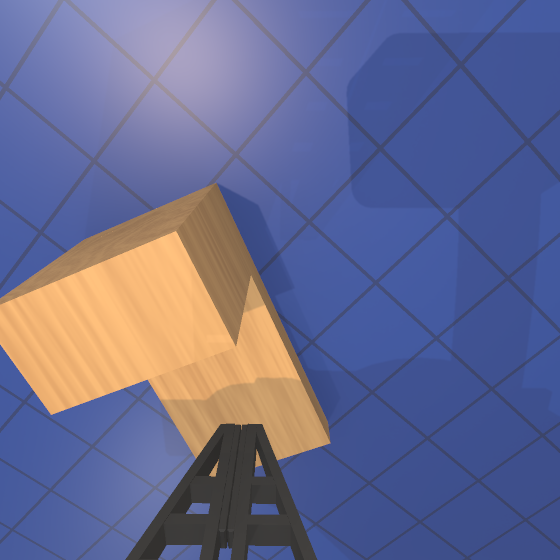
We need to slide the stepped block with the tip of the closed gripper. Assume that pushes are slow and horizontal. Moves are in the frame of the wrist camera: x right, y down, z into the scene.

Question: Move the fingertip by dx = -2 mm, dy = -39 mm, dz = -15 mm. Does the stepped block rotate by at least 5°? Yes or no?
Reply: Yes

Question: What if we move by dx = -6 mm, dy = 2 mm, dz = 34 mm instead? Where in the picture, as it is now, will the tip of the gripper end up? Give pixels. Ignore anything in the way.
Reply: (231, 402)

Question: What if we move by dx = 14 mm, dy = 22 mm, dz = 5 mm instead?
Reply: (303, 519)

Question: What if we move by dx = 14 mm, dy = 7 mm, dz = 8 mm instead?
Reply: (305, 448)
